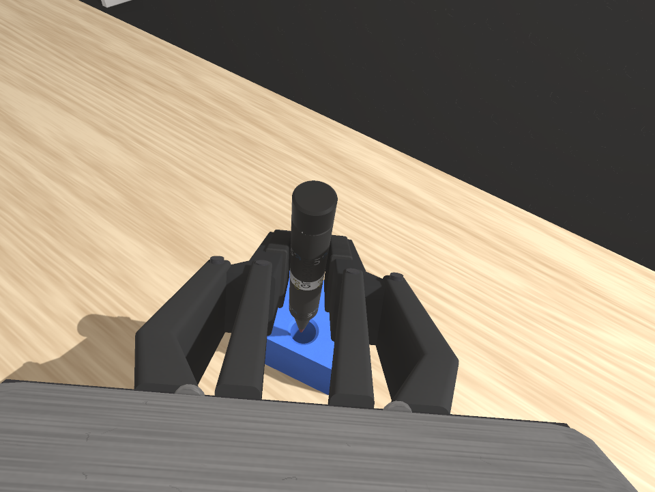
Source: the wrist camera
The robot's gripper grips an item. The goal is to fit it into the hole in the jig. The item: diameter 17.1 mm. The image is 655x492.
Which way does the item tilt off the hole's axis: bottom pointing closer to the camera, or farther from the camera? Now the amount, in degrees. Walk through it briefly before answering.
If it were straight, the item would be seen about 27° from end-on
It's seen about 21° from end-on
Its top leans 27 - 21 = 6° closer to the camera, so its bottom points farther from the camera
So: Farther, 6 degrees

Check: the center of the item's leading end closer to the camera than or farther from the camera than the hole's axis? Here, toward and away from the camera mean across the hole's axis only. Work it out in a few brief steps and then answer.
Bottom at [301, 331], hole at [303, 330]
Gap along the axis ≈ 7.2 mm
Pushed straight in, it lands at [300, 336]
Its miss has a component of 6.1 px closer to the camera
Scale that way ≈ 1.35 px/mm
Offset = 6.1 / 1.35 = 4.5 mm
So: Closer

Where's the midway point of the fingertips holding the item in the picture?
[308, 257]

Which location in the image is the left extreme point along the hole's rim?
[290, 329]

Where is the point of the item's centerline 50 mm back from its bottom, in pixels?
[304, 298]

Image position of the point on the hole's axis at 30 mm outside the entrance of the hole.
[305, 308]
